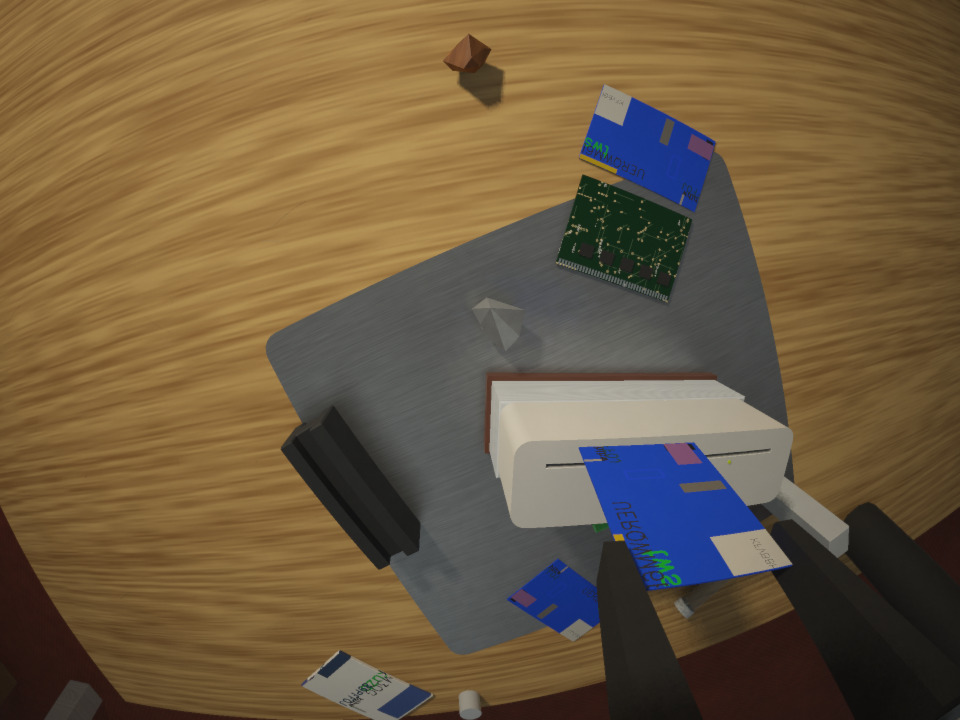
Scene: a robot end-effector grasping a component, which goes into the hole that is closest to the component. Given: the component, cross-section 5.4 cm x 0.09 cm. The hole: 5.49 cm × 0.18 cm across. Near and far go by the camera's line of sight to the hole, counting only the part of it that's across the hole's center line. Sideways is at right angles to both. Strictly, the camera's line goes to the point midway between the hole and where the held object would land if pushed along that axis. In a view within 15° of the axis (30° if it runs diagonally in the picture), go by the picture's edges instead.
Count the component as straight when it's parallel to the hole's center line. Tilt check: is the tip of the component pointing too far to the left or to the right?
right
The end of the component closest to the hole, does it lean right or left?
It leans right.
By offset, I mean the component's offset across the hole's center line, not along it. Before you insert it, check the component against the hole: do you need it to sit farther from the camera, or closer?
Farther
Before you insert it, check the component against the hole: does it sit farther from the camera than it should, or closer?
Closer
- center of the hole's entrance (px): (605, 463)
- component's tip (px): (638, 445)
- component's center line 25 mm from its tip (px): (656, 474)
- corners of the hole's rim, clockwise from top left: (547, 464), (658, 458), (657, 462), (547, 468)
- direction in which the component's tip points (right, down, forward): [0.00, -0.30, 0.95]
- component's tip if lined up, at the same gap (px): (611, 471)
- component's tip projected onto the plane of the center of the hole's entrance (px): (631, 438)
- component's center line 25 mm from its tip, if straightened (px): (662, 470)
